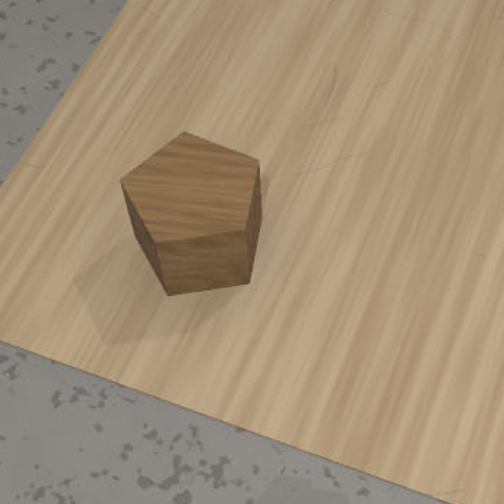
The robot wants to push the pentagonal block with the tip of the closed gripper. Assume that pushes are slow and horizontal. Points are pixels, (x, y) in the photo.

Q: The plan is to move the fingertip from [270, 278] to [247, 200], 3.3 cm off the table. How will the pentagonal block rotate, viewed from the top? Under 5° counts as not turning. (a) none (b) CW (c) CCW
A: c
